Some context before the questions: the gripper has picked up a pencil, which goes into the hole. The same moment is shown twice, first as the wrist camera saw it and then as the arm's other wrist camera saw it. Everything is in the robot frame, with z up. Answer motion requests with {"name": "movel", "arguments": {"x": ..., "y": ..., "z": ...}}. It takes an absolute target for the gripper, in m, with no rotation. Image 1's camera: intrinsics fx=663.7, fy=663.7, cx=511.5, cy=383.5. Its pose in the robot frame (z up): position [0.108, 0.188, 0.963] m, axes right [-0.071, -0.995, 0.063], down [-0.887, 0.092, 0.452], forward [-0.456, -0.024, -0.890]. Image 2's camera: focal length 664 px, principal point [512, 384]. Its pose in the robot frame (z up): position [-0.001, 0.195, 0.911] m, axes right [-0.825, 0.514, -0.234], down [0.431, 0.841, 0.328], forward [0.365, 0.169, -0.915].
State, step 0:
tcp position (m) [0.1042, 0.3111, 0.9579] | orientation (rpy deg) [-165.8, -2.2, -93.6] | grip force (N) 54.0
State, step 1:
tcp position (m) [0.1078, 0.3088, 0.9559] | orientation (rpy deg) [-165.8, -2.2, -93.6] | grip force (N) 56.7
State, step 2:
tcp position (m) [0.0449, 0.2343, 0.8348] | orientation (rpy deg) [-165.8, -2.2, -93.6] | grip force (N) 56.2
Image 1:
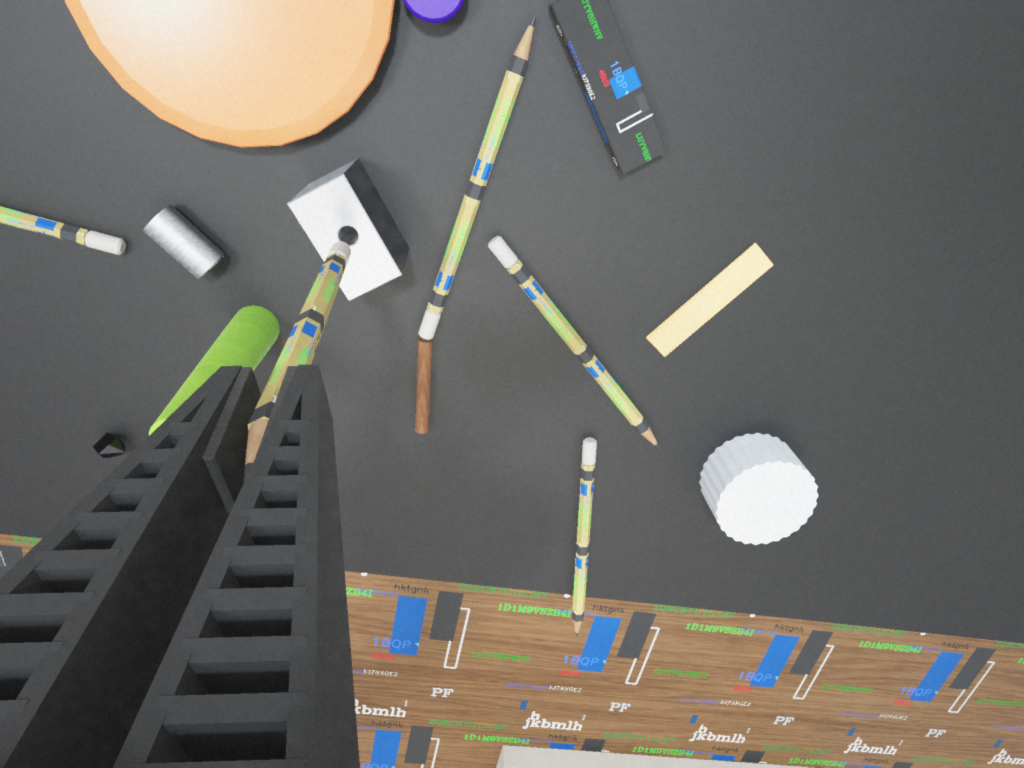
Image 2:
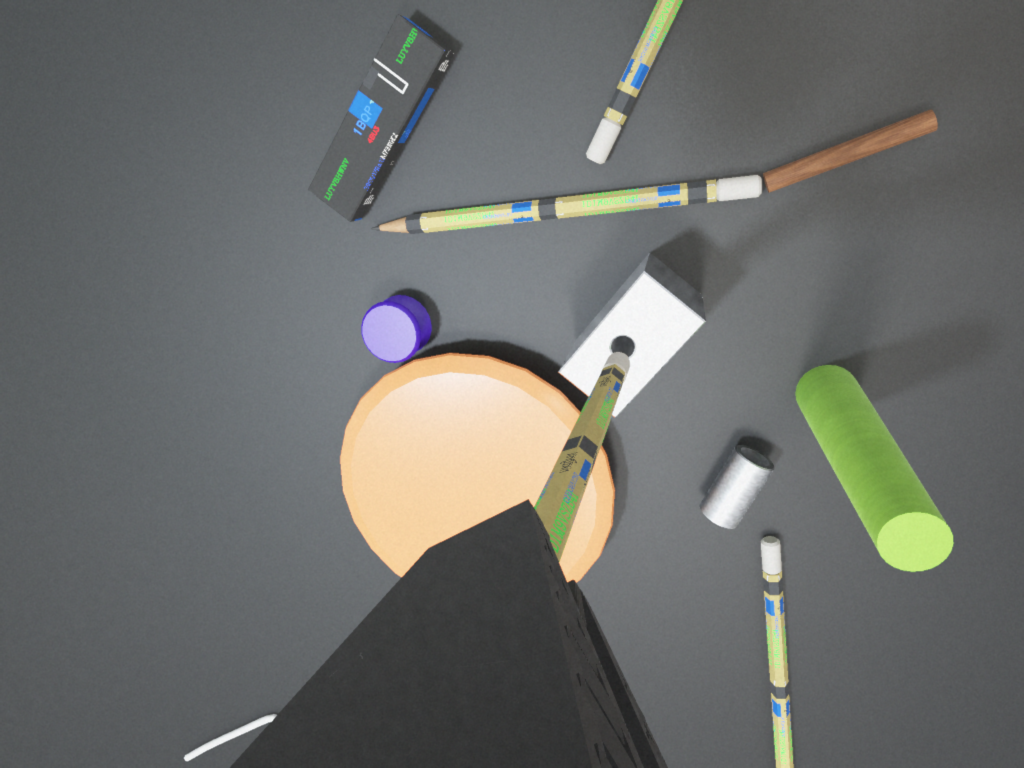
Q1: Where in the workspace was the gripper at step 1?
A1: [0.1078, 0.3088, 0.9559]
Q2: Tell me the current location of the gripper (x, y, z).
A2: [0.0449, 0.2343, 0.8348]
